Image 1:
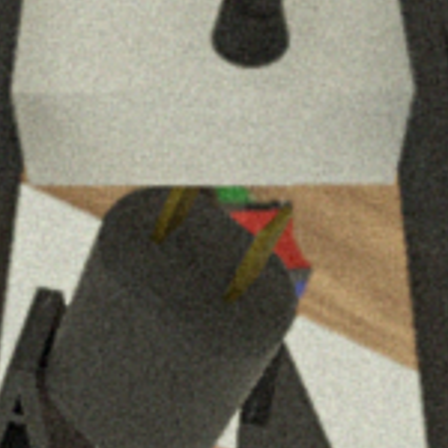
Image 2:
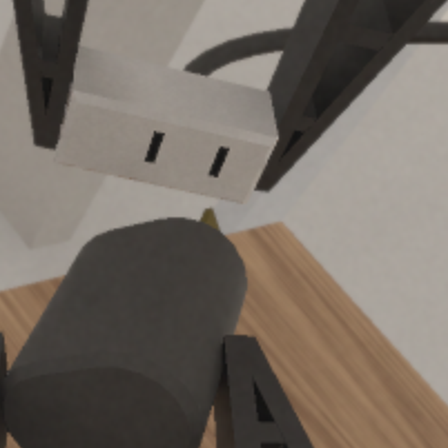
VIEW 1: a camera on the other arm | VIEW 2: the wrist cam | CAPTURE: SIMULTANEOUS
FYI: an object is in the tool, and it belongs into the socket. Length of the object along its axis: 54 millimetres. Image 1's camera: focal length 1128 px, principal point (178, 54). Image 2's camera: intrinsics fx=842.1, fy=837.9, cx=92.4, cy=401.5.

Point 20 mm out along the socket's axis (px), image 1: (240, 237)
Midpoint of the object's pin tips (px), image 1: (238, 188)
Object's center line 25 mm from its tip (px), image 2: (146, 307)

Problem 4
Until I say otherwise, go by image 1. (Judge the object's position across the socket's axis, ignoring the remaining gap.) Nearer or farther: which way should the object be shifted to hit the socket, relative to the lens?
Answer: Nearer

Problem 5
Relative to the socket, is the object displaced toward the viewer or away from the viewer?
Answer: Away from the viewer
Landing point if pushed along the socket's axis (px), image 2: (177, 175)

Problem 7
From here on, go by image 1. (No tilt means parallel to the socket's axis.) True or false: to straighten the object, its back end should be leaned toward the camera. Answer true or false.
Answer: false

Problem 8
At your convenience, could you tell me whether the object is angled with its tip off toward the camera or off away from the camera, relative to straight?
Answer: Away
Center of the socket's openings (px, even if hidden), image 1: (245, 140)
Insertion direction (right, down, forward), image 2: [0.03, -0.78, 0.62]
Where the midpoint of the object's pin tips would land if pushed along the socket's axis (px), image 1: (242, 107)
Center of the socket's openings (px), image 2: (186, 154)
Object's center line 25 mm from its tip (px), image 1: (182, 298)
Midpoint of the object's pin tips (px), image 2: (181, 229)

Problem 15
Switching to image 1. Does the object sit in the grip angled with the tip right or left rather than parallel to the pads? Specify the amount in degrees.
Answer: 15° right

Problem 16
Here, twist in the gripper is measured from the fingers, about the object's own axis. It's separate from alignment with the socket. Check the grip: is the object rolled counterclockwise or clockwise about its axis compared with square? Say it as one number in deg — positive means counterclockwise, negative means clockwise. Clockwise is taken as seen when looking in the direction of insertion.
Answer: 23

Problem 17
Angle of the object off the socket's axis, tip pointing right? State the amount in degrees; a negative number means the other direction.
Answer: 17

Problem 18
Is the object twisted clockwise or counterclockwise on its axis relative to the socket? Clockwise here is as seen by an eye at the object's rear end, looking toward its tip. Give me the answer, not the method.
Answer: Counterclockwise

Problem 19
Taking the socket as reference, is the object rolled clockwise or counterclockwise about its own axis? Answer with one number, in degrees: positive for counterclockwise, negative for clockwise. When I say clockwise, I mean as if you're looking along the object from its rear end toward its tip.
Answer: 38
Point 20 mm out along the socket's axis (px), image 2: (191, 223)

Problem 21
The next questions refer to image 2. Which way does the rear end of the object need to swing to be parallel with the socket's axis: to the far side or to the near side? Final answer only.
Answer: Far side

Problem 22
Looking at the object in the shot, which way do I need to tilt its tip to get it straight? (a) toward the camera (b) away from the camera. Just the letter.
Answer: a
